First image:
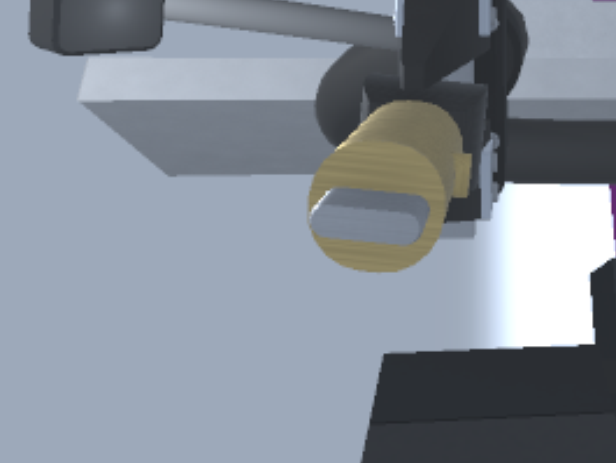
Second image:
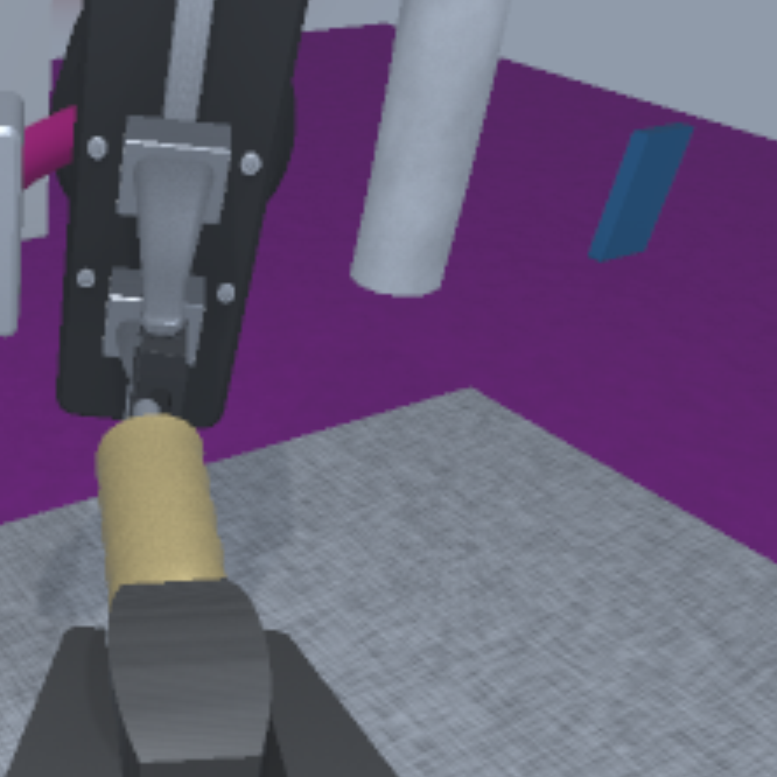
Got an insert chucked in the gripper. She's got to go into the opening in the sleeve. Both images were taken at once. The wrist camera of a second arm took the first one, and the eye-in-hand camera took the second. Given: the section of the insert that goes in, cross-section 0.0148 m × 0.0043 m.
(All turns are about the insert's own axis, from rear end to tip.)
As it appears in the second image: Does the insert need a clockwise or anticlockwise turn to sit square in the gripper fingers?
clockwise
